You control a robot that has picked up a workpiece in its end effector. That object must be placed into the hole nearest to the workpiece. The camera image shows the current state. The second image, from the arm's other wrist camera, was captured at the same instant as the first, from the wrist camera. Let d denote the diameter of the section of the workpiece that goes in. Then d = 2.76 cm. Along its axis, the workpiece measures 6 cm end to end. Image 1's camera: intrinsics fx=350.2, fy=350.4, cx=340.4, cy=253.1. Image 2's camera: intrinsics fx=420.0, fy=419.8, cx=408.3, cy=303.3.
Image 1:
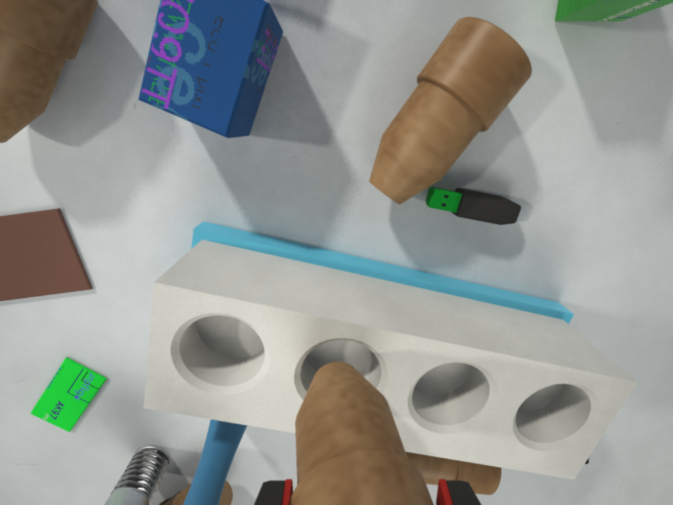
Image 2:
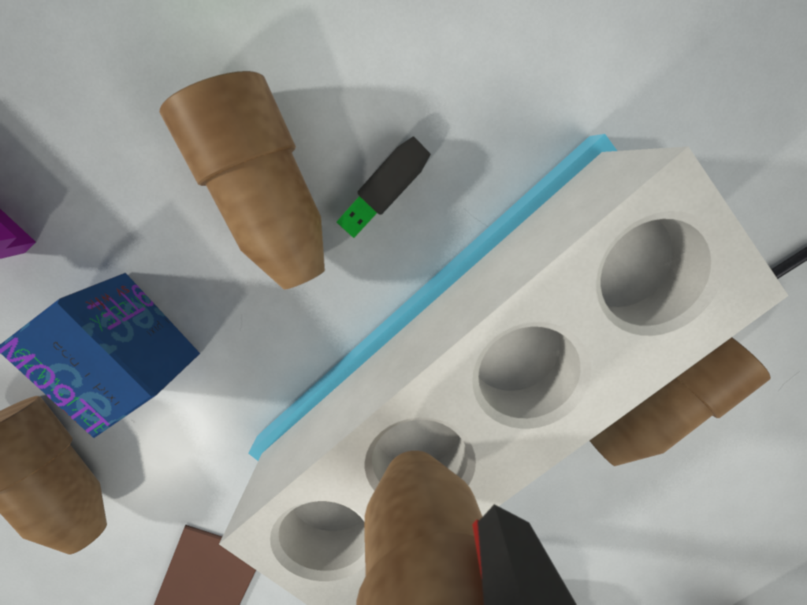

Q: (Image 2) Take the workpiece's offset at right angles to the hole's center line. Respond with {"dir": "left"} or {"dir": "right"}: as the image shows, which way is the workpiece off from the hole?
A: {"dir": "left"}
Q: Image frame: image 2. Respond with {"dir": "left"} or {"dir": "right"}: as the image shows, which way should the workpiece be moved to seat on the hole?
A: {"dir": "right"}
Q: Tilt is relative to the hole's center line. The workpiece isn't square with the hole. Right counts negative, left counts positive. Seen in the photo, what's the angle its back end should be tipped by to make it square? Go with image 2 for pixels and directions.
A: 5.6°
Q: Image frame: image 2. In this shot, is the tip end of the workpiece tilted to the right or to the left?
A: It's tilted to the left.
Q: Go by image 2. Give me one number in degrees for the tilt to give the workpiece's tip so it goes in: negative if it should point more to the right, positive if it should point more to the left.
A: -5.6°
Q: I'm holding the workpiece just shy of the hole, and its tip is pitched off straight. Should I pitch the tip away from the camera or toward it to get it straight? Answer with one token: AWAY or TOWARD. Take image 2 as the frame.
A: TOWARD
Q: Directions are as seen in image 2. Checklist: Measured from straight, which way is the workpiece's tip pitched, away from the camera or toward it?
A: The tip is pitched 4.3° away from the camera.
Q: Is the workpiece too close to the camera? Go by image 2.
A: No.
